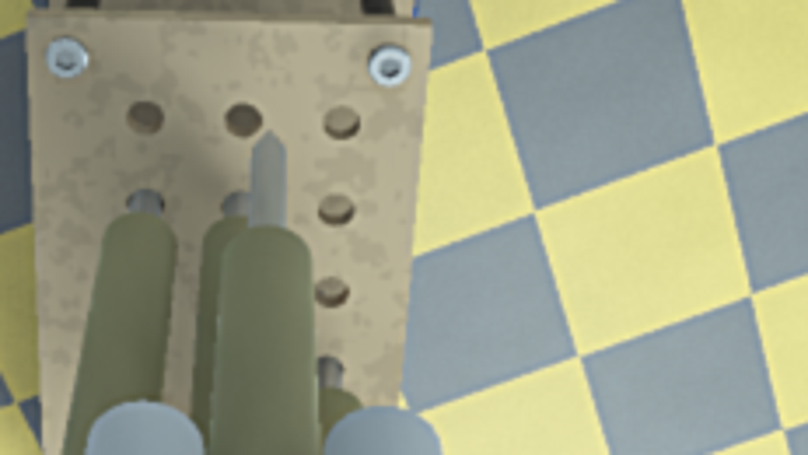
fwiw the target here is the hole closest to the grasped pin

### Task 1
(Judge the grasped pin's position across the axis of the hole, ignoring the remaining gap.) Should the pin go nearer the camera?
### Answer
No
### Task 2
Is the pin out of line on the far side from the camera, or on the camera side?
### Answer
On the camera side, 2 mm.
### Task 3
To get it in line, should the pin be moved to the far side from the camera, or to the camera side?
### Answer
To the far side from the camera, 2 mm.
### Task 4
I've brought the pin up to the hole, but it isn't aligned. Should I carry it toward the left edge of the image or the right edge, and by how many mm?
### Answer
The left edge, 4 mm
